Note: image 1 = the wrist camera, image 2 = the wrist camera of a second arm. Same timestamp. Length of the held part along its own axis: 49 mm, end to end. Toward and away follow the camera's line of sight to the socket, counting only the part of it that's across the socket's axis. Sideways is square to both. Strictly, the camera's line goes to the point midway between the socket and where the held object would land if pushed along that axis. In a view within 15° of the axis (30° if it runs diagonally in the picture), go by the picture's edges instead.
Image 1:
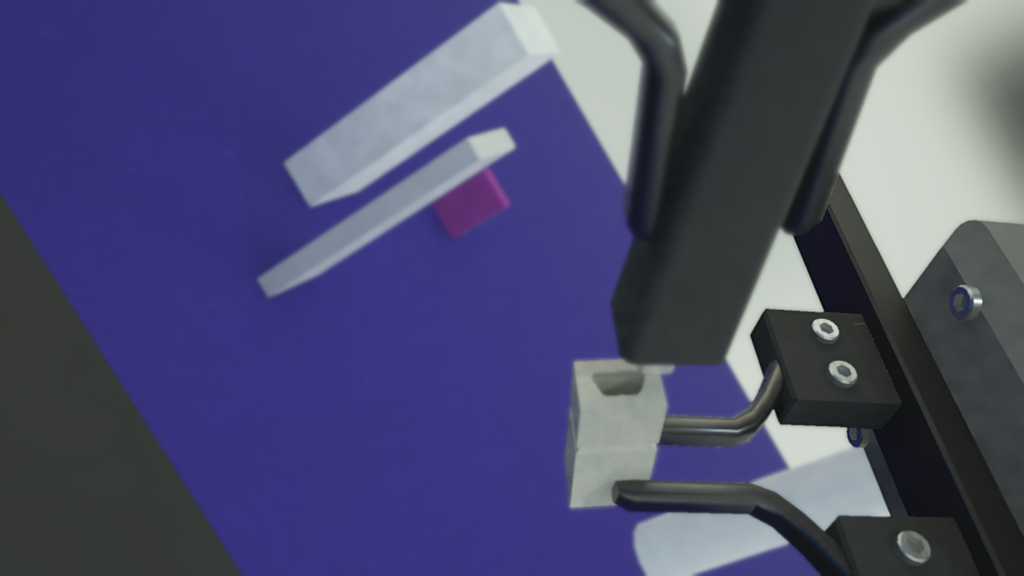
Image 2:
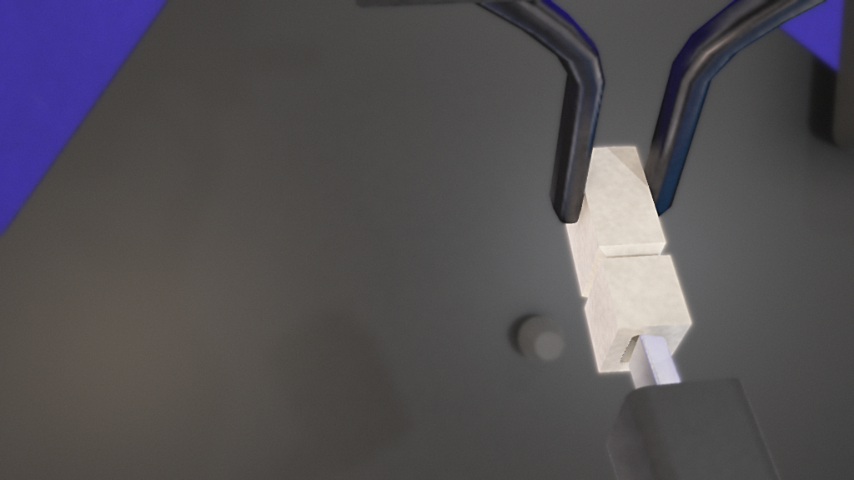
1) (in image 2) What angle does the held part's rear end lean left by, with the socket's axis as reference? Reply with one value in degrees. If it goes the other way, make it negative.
-4
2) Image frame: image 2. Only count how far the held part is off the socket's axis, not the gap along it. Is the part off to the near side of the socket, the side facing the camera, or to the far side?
near
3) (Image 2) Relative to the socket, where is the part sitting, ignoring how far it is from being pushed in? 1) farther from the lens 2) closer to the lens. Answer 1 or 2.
2
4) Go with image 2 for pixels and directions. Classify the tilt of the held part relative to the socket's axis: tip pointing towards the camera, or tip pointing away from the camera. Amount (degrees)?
away, 4°
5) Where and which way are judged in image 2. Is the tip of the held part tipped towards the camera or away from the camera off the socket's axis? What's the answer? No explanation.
away
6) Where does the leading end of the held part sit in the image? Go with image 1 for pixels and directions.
(653, 364)
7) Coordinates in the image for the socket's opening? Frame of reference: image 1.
(619, 383)
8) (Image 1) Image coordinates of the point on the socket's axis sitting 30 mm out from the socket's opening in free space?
(651, 183)
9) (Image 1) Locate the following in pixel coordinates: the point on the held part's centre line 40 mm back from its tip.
(766, 70)
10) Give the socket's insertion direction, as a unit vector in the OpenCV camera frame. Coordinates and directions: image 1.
[0.00, 0.68, 0.74]
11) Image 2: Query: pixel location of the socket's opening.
(642, 349)
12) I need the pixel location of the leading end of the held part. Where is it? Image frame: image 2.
(646, 348)
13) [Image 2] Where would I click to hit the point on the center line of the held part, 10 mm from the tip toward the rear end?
(683, 450)
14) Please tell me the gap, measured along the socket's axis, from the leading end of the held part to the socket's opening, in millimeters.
1.8 mm
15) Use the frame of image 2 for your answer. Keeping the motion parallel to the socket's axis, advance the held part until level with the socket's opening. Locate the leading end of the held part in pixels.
(642, 331)
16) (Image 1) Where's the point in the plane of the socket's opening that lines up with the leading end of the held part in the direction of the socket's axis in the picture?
(651, 374)
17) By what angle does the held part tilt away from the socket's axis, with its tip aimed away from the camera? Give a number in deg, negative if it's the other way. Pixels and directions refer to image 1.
0
